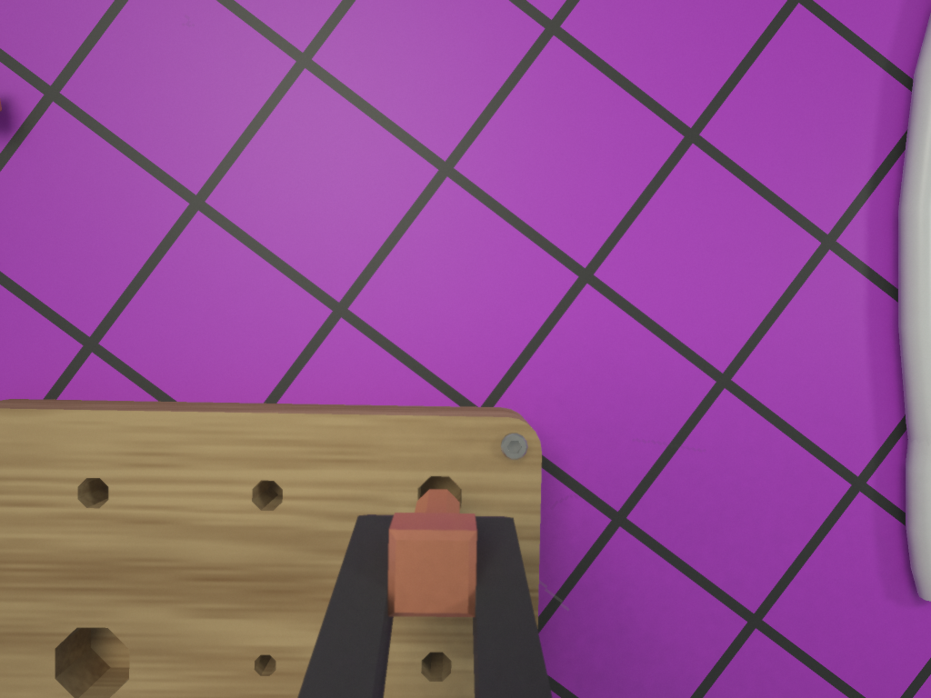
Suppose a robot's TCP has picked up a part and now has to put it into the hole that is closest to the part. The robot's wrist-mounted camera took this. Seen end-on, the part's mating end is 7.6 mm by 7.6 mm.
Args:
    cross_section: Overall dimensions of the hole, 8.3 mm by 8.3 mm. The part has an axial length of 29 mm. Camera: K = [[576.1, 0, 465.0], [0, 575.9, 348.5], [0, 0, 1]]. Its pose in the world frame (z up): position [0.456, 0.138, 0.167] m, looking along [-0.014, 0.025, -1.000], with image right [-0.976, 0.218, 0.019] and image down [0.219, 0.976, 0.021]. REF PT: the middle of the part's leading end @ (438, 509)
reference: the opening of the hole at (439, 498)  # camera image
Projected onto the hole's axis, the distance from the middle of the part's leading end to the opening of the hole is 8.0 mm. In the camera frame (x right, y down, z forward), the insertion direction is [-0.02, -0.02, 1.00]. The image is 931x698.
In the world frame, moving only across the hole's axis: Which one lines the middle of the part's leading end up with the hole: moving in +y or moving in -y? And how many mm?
+y, 0.1 mm
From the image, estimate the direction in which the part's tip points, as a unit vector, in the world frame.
[0.00, 0.00, -1.00]
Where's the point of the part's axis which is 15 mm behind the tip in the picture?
(435, 539)
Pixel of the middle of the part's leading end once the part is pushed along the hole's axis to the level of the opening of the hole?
(439, 497)
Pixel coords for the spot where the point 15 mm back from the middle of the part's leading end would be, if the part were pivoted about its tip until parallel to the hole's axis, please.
(435, 539)
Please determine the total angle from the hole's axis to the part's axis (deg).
0°
